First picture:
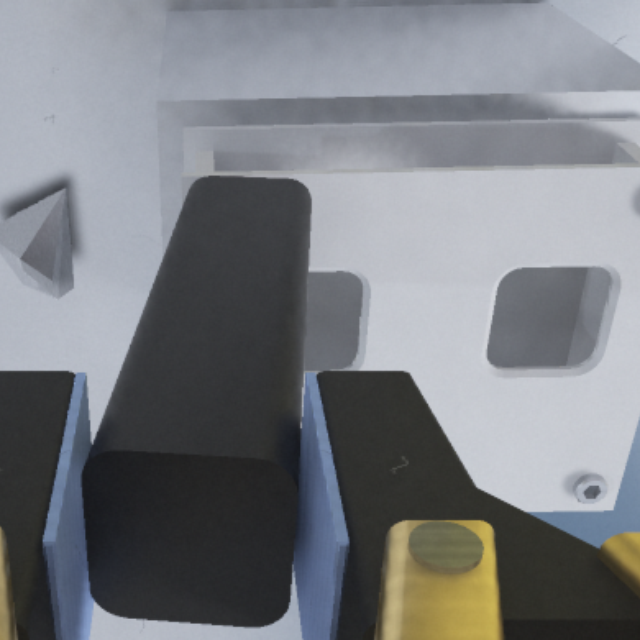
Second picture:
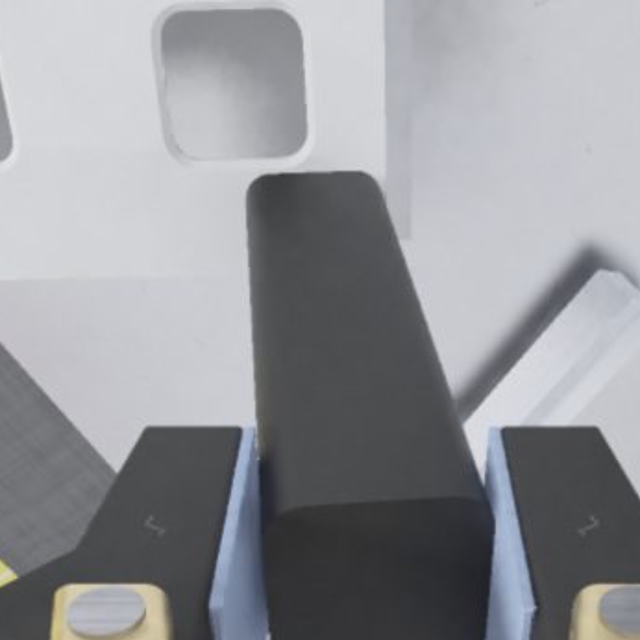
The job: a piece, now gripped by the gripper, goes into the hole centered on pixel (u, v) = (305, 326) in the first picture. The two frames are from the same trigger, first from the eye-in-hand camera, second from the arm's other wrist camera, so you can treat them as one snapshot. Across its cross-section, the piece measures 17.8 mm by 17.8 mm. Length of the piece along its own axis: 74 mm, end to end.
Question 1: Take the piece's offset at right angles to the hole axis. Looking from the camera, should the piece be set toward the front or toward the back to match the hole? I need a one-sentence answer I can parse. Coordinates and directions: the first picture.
It should be set toward the back.
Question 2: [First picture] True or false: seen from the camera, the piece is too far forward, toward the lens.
True
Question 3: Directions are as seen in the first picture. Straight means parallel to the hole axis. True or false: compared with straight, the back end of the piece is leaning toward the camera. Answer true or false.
true
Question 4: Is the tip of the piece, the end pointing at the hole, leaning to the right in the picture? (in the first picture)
Yes
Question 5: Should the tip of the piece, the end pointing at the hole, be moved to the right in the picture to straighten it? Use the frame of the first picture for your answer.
No
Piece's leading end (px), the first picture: (247, 238)
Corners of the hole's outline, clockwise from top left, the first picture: (249, 275), (366, 273), (357, 375), (248, 377)
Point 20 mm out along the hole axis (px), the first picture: (317, 389)
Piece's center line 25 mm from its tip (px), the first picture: (234, 308)
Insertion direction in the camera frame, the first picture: [0.00, -0.59, 0.81]
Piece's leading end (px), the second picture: (315, 239)
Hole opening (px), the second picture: (234, 89)
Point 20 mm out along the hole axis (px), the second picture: (216, 130)
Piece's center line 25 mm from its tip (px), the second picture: (330, 322)
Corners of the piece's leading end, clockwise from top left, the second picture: (243, 174), (381, 169), (381, 299), (252, 305)
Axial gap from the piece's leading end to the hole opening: 6.3 mm
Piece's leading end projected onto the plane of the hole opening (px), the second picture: (317, 223)
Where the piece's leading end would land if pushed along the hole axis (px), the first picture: (246, 222)
